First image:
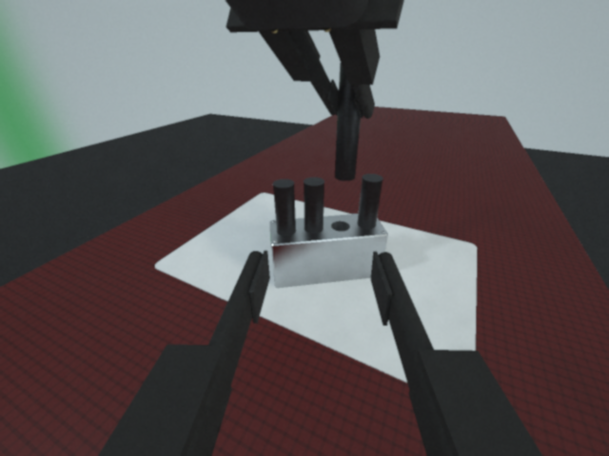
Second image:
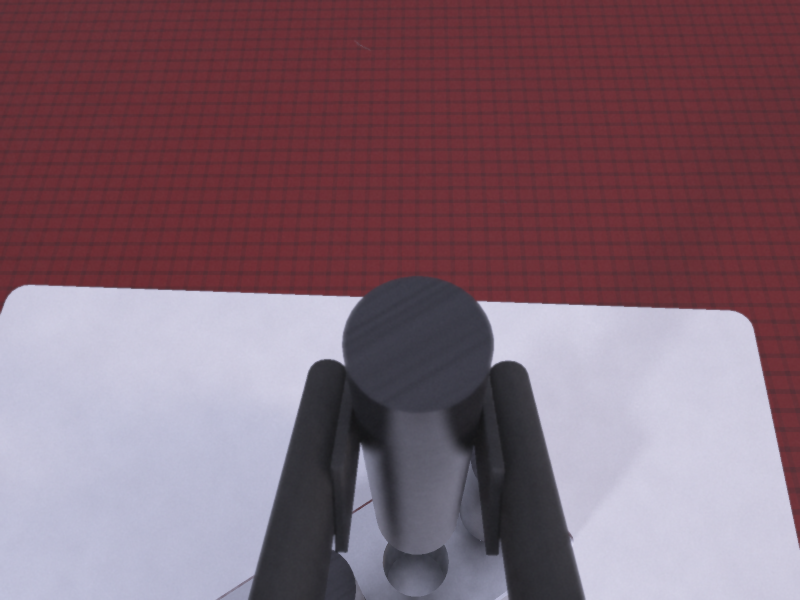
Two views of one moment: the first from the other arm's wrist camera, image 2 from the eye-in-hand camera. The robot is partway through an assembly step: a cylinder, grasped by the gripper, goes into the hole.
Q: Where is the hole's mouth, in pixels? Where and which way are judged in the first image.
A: (340, 226)

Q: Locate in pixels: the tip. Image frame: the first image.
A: (344, 176)

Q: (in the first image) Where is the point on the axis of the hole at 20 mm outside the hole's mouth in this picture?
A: (341, 212)

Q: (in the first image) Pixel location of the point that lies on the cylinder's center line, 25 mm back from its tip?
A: (346, 155)

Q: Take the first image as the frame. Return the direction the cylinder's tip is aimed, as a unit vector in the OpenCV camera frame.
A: [0.00, 0.84, 0.54]

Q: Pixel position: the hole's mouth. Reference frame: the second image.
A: (415, 561)

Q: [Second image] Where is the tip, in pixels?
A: (416, 511)

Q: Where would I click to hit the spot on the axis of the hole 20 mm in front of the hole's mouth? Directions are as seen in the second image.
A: (415, 550)

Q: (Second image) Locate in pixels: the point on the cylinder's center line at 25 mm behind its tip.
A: (417, 488)

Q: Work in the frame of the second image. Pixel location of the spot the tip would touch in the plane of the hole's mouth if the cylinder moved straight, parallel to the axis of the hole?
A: (416, 554)

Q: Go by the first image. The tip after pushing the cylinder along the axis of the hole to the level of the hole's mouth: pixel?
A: (341, 225)

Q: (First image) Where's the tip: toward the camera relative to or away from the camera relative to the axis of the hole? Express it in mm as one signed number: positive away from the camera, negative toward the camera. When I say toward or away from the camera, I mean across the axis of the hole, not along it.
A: +2.2

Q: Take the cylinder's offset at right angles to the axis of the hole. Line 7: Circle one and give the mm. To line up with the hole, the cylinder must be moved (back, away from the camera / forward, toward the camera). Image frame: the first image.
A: Forward, toward the camera, 2.2 mm

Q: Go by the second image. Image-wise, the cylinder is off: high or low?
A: High
